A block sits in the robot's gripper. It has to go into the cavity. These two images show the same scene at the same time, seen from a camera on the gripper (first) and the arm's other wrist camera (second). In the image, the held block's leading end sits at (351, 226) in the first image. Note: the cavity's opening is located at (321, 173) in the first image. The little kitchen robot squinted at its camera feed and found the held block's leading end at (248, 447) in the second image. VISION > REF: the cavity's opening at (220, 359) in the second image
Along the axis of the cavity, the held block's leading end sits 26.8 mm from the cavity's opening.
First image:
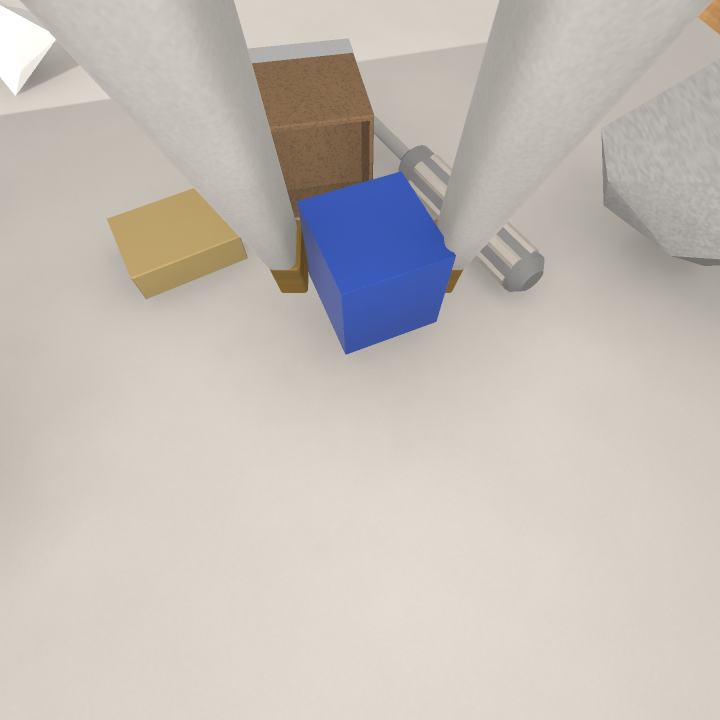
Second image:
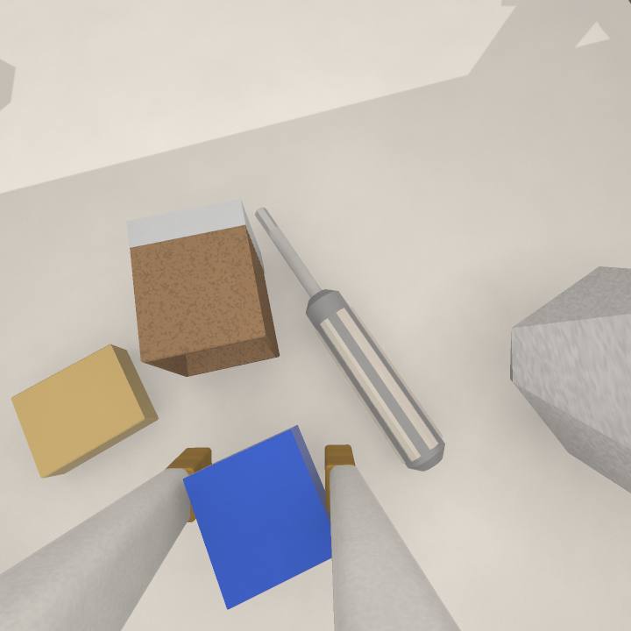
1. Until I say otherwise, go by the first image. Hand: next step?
Swing the block's rear end 11 degrees left and 4 degrees toward the camera, pivoting on its leading end. Move the block 4.8 mm left and 2.1 mm away from the camera. Then push it straight in.
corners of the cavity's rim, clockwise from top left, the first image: (263, 133), (369, 120), (368, 205), (281, 217)
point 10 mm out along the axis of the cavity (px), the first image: (326, 195)
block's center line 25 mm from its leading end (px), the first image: (387, 295)
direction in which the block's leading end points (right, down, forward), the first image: [-0.39, -0.83, 0.40]
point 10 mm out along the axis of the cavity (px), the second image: (225, 392)
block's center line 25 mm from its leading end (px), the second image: (283, 538)
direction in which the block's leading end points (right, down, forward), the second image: [-0.41, -0.89, 0.20]
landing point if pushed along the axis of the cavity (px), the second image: (233, 354)
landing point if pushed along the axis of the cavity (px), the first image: (335, 163)

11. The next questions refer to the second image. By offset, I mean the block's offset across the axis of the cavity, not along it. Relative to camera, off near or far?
Near

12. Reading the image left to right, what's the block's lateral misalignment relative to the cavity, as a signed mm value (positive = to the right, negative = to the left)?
+3.8 mm
